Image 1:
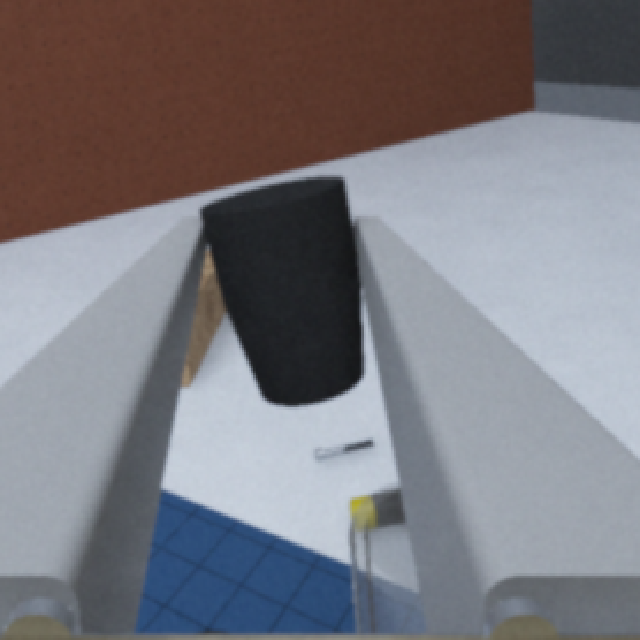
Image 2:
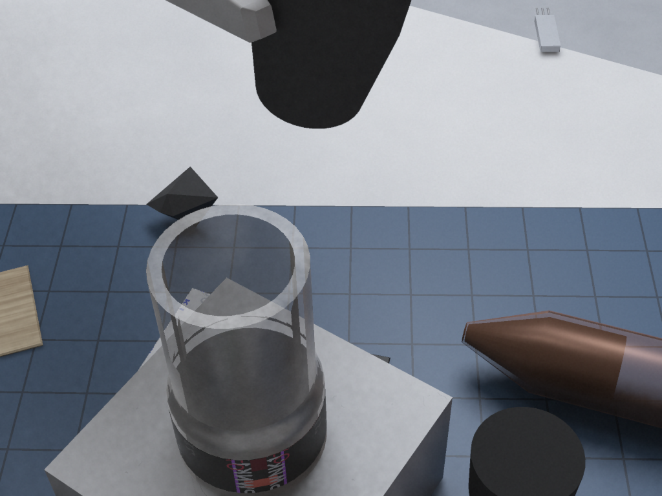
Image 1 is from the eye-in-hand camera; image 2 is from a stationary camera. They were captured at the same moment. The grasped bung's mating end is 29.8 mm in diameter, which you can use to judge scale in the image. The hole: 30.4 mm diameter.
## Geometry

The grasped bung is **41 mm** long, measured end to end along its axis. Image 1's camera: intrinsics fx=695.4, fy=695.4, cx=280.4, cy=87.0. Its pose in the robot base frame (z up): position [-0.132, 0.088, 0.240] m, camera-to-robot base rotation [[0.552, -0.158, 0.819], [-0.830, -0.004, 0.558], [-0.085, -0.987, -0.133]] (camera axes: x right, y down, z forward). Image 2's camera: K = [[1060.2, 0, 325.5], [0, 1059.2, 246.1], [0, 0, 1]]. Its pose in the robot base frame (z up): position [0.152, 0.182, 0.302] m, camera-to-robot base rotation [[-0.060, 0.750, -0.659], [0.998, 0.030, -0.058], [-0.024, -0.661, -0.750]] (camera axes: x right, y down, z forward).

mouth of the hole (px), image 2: (228, 263)
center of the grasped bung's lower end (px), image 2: (309, 89)

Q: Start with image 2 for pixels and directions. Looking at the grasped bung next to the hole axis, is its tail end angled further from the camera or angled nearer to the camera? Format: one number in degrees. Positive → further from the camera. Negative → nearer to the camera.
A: -4

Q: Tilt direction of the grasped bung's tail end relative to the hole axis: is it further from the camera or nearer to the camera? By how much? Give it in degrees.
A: nearer, 4°
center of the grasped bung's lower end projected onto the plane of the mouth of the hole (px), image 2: (315, 219)
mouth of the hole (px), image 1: (432, 535)
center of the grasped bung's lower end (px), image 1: (312, 380)
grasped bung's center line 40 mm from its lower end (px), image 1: (272, 196)
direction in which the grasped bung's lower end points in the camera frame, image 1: [0.21, 0.98, -0.01]
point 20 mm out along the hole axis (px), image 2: (219, 202)
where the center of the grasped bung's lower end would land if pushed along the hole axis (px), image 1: (326, 548)

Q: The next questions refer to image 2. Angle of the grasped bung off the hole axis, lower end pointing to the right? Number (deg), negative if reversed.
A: -10

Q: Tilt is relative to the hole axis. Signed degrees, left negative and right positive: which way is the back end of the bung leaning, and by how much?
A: +10°

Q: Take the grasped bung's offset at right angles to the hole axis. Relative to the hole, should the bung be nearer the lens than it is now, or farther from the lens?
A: Nearer

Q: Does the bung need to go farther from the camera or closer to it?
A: Closer to the camera, by 10.9 mm.
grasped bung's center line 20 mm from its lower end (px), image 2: (325, 13)
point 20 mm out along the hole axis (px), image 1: (427, 452)

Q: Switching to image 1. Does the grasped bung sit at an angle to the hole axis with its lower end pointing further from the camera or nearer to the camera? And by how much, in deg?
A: nearer, 7°

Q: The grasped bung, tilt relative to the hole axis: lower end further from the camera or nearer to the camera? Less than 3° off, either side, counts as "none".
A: nearer
